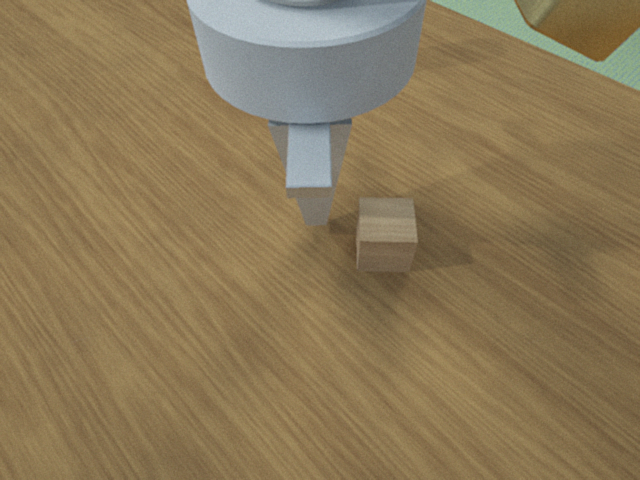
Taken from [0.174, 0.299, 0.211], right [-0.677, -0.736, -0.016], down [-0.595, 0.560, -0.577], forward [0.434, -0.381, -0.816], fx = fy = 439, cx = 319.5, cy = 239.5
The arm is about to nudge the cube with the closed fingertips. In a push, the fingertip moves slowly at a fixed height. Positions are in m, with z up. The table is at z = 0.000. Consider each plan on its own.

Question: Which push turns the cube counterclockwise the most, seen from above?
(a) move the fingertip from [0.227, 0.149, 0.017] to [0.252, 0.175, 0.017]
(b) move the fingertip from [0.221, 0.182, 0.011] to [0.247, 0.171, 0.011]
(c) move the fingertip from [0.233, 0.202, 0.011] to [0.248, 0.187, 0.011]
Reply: (b)
